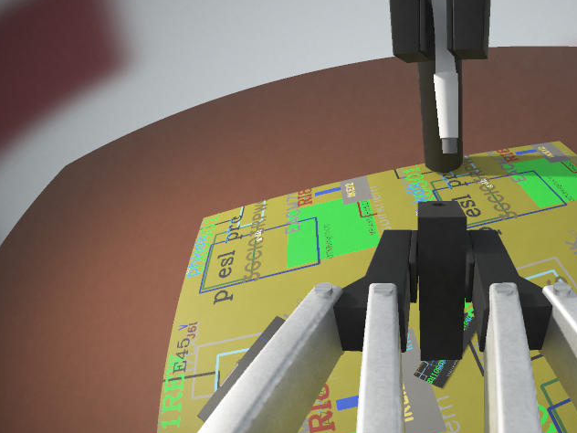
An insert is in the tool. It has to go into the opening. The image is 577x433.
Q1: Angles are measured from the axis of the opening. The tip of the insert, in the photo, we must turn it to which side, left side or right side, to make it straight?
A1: left
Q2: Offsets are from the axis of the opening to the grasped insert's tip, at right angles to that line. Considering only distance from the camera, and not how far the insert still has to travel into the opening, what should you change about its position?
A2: Move it closer to the camera
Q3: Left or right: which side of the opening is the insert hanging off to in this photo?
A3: right
